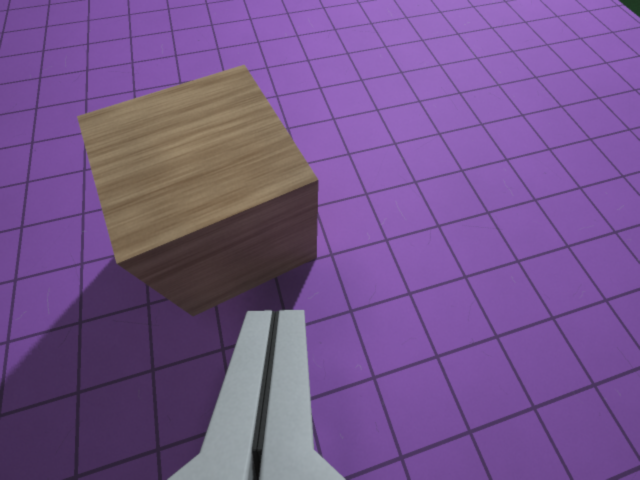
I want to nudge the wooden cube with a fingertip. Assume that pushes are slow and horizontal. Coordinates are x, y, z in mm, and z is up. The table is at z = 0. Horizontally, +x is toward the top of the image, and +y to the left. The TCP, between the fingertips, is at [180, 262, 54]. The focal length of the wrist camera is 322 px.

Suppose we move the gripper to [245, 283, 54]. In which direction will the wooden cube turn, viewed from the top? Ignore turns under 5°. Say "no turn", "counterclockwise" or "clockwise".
counterclockwise

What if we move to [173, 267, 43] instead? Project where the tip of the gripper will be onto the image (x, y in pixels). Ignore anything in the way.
[263, 369]

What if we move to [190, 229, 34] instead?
[375, 318]

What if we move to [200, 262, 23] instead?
[288, 299]
